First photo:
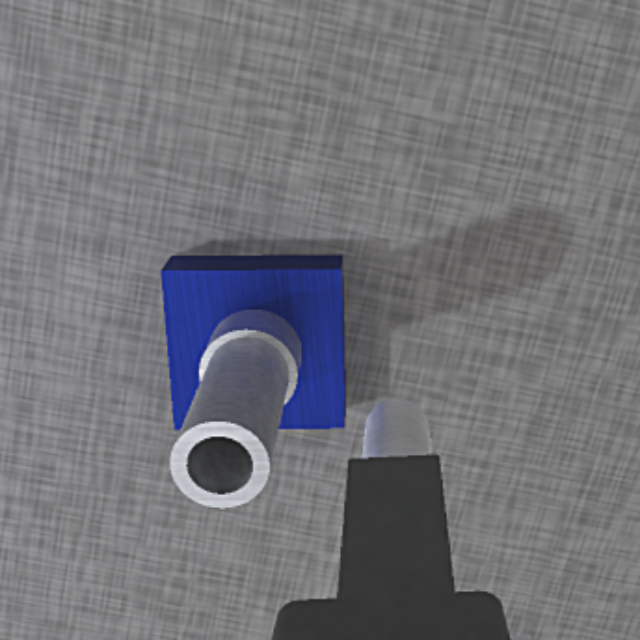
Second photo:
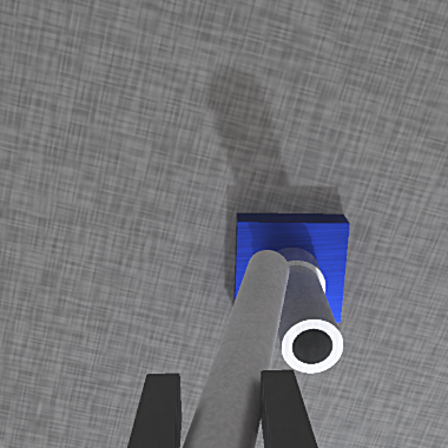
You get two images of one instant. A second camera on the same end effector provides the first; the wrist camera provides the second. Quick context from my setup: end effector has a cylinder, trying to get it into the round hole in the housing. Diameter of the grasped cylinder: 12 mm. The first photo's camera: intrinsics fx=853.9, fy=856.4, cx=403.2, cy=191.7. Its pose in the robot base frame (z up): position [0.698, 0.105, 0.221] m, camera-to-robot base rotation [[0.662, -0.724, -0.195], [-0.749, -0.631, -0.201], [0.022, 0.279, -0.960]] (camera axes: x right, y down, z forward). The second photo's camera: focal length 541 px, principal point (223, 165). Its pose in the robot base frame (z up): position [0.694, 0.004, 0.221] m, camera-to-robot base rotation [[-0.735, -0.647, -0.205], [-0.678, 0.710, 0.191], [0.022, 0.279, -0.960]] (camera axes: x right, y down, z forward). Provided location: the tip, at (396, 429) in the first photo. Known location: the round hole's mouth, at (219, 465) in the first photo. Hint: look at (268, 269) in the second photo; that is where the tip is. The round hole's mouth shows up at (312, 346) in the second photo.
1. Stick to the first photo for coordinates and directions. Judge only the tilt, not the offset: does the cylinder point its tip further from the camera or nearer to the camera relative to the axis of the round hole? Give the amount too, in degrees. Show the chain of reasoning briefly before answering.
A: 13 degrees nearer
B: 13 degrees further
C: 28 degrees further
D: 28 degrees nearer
Tip at (396, 429)
10 mm back along its center line: (397, 448)
If it were straight, that would be at (397, 460)
The difference has a component of 11.1 px nearer to the camera
At about 5.03 px/mm, that's 11.1 / 5.03 = 2.2 mm
Its back end leans asin(2.2 / 10) = 13° that way, so its tip points further from the camera
=> B
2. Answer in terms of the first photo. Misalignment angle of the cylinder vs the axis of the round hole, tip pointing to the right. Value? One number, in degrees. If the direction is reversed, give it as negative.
3
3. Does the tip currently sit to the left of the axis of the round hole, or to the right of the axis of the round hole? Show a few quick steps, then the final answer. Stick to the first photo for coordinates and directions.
Tip at (396, 429), round hole at (219, 465)
Gap along the axis ≈ 16.5 mm
Pushed straight in, it lands at (395, 385)
Its miss has a component of 161.2 px to the right
Scale that way ≈ 4.82 px/mm
Offset = 161.2 / 4.82 = 33.4 mm
=> Right
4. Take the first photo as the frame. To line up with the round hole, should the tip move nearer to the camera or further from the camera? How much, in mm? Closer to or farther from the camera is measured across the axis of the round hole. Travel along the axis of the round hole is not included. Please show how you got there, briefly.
The first photo: tip at (396, 429), round hole at (219, 465)
The second photo: tip at (268, 269), round hole at (312, 346)
Let g be the gap along the axis, d the offset away from the first photo's camera, and s the offset to the right in the first photo
s ≈ 33.4 mm
In the first photo it looks -14.2 mm out along the axis: 0.58 g + 0.81 d - 0.12 s = -14.2
In the second photo it looks -5.7 mm across the axis (right is positive): 0.88 d + 0.47 s = -5.7
Solving: g = 16.4 mm, d = -24.3 mm
=> 24.3 mm further
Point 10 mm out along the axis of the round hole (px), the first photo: (210, 495)
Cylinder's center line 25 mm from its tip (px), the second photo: (255, 316)
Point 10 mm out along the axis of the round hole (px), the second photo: (318, 365)
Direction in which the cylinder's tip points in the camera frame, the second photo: [0.20, -0.28, 0.94]
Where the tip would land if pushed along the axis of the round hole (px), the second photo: (263, 245)
